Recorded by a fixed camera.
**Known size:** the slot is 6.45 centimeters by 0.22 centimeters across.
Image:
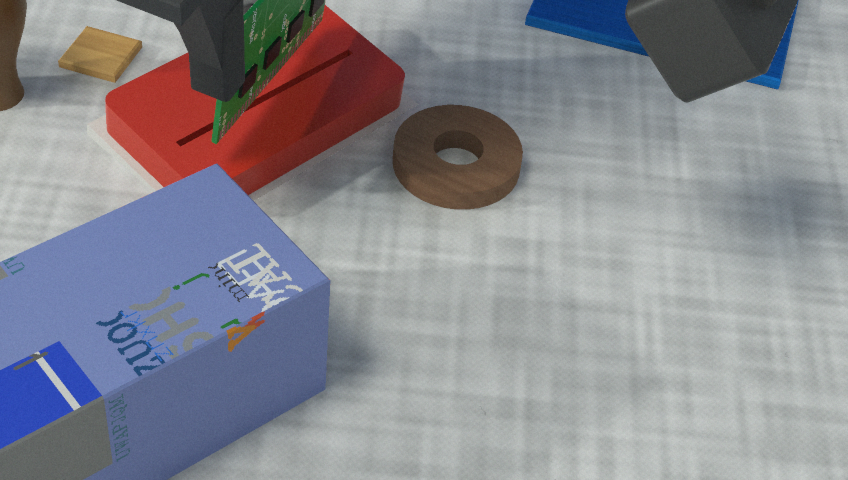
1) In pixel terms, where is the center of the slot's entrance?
(267, 95)
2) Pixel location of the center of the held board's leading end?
(269, 78)
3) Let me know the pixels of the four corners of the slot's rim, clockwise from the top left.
(177, 141), (346, 50), (351, 54), (182, 145)
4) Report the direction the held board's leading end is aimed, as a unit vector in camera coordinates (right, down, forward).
[-0.20, 0.66, 0.73]
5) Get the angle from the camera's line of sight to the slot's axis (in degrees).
46
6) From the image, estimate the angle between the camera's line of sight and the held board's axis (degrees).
48
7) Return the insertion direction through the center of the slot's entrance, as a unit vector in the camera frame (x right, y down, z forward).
[-0.14, 0.64, 0.76]
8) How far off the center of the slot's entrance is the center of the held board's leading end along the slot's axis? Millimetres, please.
7.1 mm
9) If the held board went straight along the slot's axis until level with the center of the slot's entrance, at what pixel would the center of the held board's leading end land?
(268, 96)
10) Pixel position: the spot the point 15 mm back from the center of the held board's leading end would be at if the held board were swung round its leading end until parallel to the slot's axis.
(272, 39)
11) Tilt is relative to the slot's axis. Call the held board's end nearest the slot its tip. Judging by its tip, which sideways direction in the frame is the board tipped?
Left
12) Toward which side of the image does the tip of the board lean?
Left
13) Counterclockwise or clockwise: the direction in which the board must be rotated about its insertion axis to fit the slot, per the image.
clockwise
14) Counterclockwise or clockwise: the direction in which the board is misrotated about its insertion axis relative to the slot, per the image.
counterclockwise
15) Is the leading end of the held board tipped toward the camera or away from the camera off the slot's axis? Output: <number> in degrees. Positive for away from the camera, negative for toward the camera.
-2
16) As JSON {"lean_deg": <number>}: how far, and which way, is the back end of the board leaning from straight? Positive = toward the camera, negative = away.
{"lean_deg": -2}
